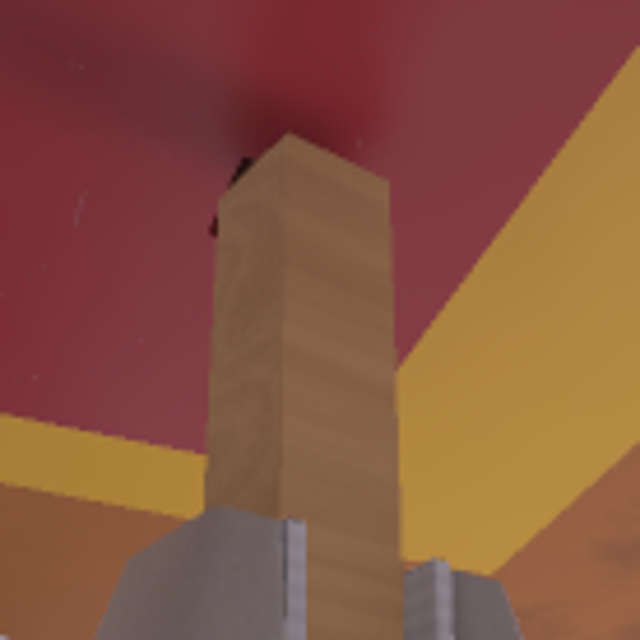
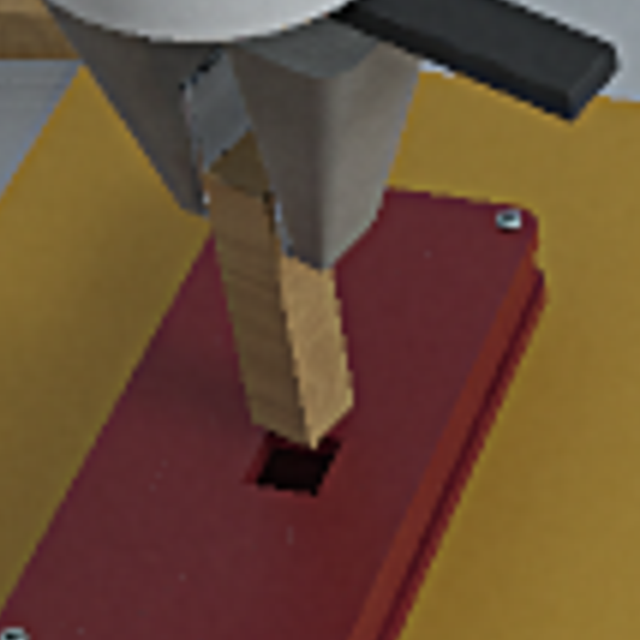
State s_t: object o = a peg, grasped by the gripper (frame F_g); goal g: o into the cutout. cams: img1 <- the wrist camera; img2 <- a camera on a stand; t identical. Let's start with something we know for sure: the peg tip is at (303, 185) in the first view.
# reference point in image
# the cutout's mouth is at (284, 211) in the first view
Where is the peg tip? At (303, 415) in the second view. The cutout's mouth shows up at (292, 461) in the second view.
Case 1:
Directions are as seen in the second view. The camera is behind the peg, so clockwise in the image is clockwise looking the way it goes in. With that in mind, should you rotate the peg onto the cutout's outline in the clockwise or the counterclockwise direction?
Rotate it in the counterclockwise direction.

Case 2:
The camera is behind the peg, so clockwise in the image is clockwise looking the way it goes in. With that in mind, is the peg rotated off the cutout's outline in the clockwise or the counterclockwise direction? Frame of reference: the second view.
It's rotated off in the clockwise direction.

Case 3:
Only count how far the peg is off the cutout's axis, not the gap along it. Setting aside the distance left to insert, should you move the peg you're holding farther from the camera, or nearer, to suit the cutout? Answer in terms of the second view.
Nearer

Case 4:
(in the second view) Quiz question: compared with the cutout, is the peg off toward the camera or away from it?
Away from it

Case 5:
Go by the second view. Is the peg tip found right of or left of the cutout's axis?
right

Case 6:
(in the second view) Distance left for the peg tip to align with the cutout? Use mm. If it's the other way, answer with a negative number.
+3.8

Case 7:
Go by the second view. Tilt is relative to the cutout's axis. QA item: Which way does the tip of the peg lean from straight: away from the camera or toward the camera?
The tip leans 2° away from the camera.

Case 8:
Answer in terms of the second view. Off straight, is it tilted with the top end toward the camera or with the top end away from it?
Top toward
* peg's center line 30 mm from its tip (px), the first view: (301, 424)
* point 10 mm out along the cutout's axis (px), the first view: (279, 280)
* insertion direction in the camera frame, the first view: [0.03, -0.88, 0.47]
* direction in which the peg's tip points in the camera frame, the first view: [0.00, -0.89, 0.45]
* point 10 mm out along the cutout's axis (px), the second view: (283, 422)
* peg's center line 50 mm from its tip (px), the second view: (264, 206)
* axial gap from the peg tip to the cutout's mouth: 3.3 mm
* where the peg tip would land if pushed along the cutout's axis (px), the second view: (306, 428)
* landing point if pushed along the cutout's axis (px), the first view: (304, 163)
